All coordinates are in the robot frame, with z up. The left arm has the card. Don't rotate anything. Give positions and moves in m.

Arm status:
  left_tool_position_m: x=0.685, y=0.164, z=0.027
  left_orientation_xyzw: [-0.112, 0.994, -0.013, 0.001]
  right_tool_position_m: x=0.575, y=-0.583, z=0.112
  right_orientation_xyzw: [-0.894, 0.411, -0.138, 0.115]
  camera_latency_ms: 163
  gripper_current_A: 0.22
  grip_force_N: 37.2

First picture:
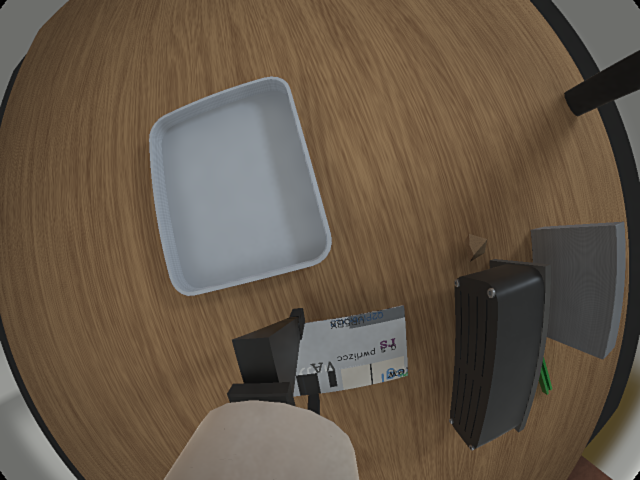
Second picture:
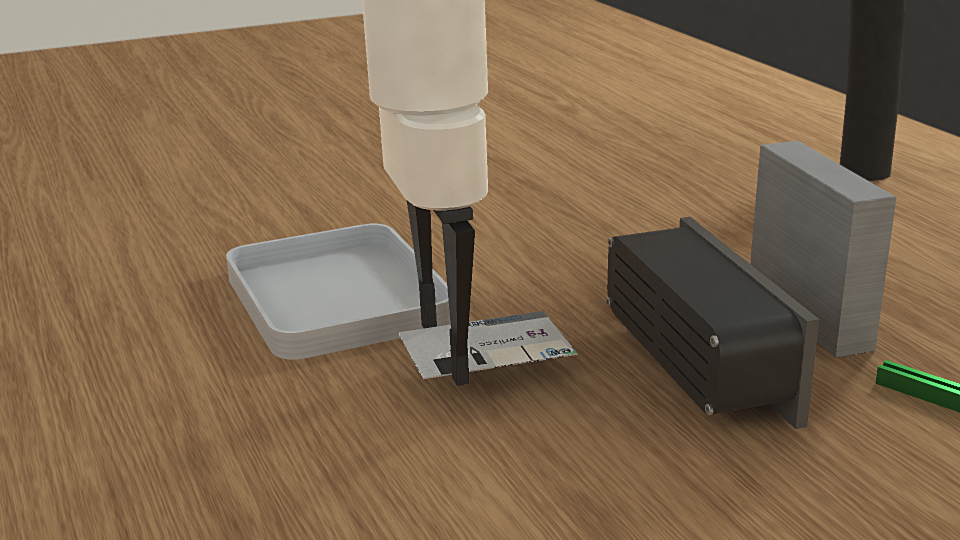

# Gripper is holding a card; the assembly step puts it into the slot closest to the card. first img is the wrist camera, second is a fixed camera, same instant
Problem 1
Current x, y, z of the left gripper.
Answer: x=0.685, y=0.164, z=0.027

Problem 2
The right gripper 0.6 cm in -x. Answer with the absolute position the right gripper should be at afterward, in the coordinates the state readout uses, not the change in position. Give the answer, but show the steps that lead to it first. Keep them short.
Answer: Now at x=0.575, y=-0.583, z=0.112
Move by x=-0.006, y=0.000, z=0.000
x: 0.575 - 0.006 = 0.569
y: -0.583 + 0.000 = -0.583
z: 0.112 + 0.000 = 0.112
=> x=0.569, y=-0.583, z=0.112
